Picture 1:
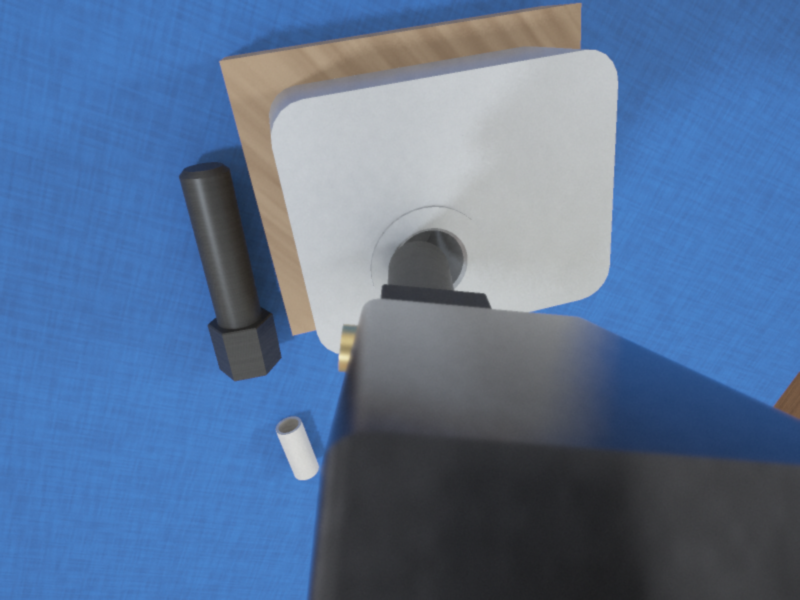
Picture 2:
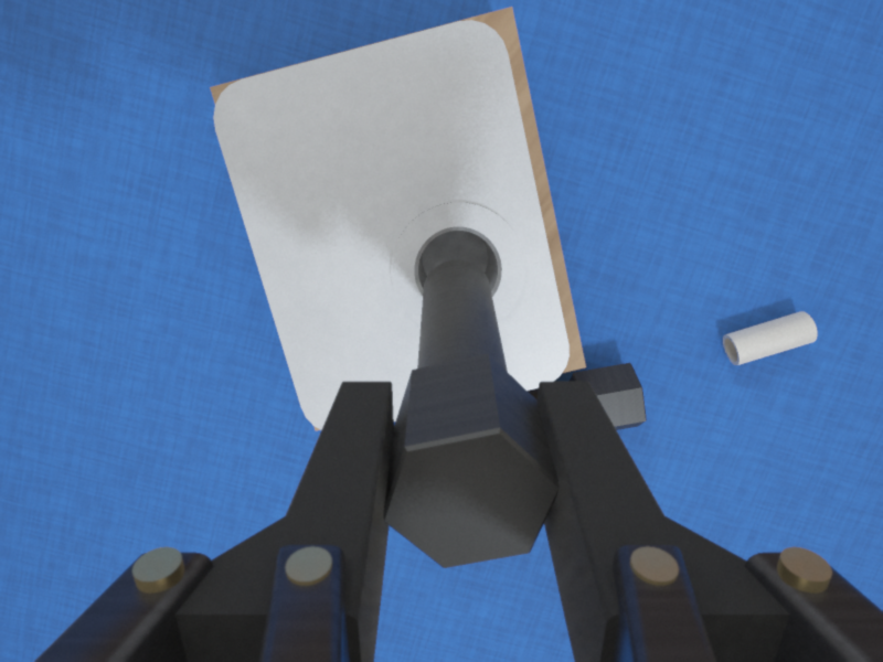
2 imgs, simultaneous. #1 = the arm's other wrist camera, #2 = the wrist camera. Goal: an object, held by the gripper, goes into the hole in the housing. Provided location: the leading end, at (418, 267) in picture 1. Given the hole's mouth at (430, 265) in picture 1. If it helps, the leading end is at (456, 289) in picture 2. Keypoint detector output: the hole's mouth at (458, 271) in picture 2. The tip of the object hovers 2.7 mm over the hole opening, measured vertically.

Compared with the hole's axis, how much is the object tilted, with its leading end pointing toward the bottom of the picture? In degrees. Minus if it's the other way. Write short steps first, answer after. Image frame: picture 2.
Leading end at (456, 289)
50 mm back along its center line: (462, 383)
If it were straight, that would be at (463, 327)
The difference has a component of 57.8 px toward the bottom of the picture
At about 5.18 px/mm, that's 57.8 / 5.18 = 11.2 mm
Its back end leans asin(11.2 / 50) = 13° that way, so its leading end points toward the top of the picture
Final answer: -13
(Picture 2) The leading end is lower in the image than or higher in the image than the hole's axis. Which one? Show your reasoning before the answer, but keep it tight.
Leading end at (456, 289), hole at (458, 271)
Gap along the axis ≈ 2.7 mm
Pushed straight in, it lands at (456, 287)
Its miss has a component of 16.8 px toward the bottom of the picture
Scale that way ≈ 3.71 px/mm
Offset = 16.8 / 3.71 = 4.5 mm
Final answer: lower
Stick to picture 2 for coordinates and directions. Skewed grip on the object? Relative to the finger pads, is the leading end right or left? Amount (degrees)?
0°
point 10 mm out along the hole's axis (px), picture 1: (440, 278)
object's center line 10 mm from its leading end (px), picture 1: (419, 280)
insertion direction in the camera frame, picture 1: [-0.22, -0.43, 0.88]
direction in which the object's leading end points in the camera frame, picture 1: [0.00, -0.42, 0.91]
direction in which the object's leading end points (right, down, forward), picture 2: [0.00, -0.42, 0.91]
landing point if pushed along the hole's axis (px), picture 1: (416, 264)
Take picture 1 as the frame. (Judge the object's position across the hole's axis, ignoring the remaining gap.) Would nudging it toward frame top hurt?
Yes
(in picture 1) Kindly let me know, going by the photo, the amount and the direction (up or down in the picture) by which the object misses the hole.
Up, 0.9 mm
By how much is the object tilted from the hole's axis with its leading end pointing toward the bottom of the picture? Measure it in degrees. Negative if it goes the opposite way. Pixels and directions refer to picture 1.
1
